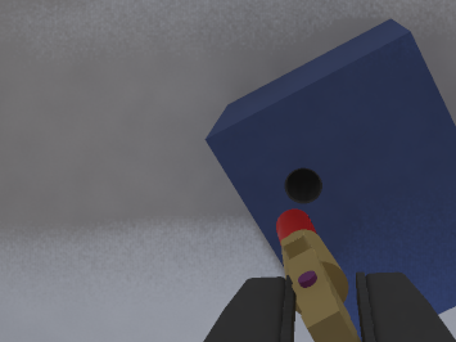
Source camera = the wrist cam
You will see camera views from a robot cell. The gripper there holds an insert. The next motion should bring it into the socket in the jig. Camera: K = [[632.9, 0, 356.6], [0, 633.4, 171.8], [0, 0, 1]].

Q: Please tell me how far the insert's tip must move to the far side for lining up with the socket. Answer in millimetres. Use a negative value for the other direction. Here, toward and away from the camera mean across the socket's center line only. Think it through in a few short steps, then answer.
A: Leading end at [293, 225], socket at [303, 186]
Gap along the axis ≈ 11.1 mm
Pushed straight in, it lands at [295, 207]
Its miss has a component of 22.5 px to the far side
Scale that way ≈ 3.84 px/mm
Offset = 22.5 / 3.84 = 5.9 mm
Answer: -5.9
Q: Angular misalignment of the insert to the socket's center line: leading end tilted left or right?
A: left
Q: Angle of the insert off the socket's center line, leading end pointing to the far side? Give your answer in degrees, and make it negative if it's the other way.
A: 4
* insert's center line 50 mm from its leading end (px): [333, 330]
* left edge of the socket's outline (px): [286, 184]
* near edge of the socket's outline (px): [304, 169]
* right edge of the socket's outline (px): [320, 187]
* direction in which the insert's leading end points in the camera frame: [-0.22, -0.25, 0.94]
